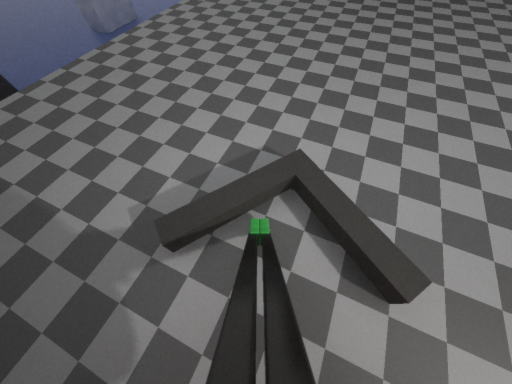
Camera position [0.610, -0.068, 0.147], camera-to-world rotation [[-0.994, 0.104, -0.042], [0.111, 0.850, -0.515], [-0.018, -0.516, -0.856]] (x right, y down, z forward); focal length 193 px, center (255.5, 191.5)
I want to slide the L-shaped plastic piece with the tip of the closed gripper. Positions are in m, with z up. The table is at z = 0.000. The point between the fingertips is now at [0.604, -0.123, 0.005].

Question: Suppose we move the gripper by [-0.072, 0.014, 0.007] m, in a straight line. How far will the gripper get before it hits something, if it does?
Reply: About 0.047 m

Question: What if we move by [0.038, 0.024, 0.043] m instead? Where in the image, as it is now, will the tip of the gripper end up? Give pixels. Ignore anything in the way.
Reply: [192, 244]
